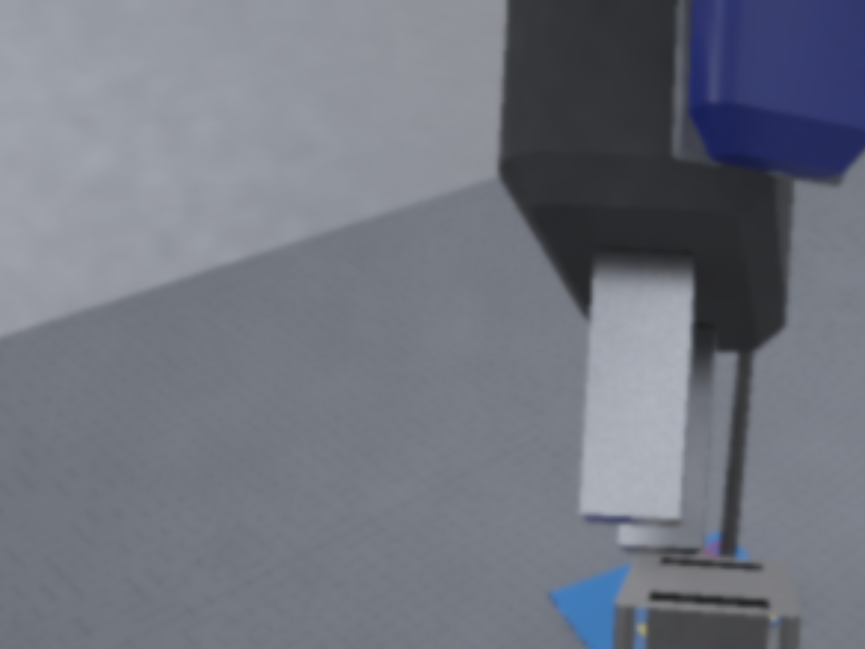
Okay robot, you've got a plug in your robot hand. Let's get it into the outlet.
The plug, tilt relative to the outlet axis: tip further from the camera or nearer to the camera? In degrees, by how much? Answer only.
nearer, 17.4°
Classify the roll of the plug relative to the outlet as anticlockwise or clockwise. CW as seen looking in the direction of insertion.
clockwise
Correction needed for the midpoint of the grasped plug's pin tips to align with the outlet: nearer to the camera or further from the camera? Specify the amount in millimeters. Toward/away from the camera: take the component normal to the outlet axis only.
nearer, 1.9 mm
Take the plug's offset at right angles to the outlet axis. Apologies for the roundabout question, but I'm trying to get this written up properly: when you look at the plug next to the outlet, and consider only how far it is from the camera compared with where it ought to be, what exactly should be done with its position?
Move it closer to the camera
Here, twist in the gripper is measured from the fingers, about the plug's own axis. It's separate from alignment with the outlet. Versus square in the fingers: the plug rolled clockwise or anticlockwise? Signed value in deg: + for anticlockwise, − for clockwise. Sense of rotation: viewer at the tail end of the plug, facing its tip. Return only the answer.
-30.9
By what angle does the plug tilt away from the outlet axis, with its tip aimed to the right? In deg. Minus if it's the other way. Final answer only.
-0.4
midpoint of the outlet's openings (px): (710, 580)
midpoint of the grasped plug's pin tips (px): (647, 539)
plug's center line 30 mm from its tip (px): (672, 105)
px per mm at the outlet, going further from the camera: 2.9
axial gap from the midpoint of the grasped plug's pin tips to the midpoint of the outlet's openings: 2.2 mm
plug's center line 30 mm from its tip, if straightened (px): (668, 45)
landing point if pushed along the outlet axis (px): (646, 571)
